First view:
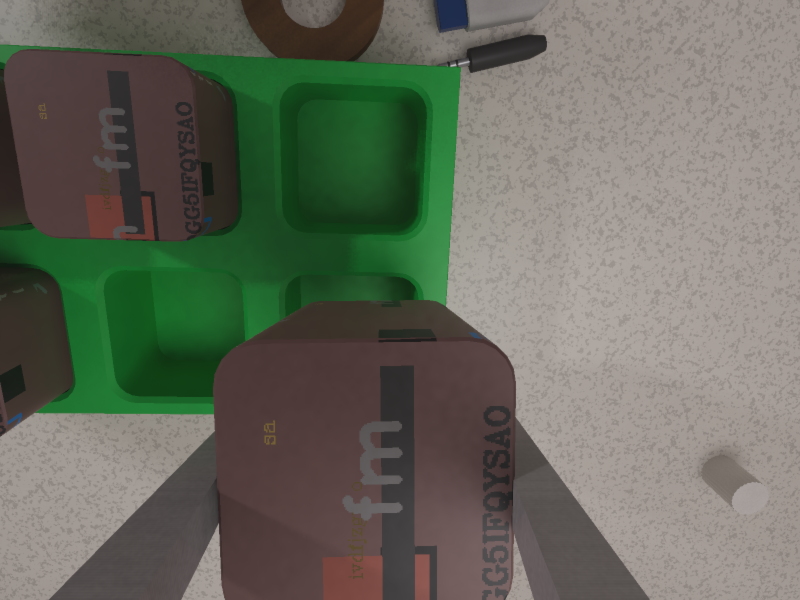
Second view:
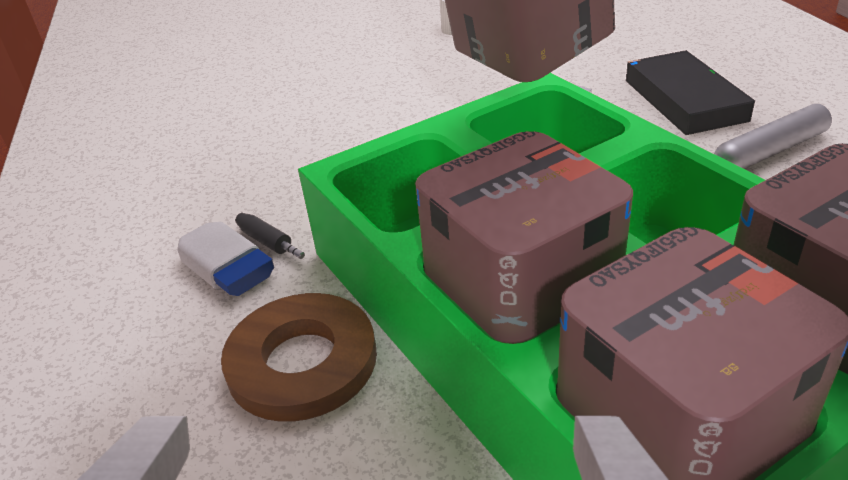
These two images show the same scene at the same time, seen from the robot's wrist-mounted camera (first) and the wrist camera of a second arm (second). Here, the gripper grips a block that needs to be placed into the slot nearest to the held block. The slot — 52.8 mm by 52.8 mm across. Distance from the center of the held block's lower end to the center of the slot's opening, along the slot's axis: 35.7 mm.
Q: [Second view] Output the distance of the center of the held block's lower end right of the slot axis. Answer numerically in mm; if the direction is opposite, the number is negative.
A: -6.2
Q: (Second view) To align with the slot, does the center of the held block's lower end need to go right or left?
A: right
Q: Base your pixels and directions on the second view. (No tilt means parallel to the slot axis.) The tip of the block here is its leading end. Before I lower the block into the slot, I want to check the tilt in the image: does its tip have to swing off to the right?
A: No
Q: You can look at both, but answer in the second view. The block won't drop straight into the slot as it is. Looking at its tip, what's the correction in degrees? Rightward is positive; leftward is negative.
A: -7°
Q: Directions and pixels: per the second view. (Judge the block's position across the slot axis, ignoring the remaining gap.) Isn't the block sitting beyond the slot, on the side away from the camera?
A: Yes
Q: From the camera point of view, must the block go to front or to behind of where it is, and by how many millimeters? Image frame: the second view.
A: To front, 7.4 mm
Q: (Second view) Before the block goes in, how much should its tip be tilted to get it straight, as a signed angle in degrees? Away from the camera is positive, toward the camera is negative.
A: -7°
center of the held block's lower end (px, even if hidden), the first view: (375, 378)
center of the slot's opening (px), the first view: (351, 340)
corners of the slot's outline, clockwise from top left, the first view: (283, 275), (419, 278), (414, 401), (286, 400)
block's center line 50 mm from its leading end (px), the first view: (371, 435)
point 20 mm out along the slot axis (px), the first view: (348, 359)
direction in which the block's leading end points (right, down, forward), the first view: [-0.03, -0.09, 1.00]
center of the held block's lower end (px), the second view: (532, 37)
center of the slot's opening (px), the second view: (545, 122)
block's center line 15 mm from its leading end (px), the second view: (528, 4)
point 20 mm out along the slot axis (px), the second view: (547, 80)
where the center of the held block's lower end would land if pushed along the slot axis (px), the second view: (531, 113)
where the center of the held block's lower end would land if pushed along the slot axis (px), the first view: (375, 341)
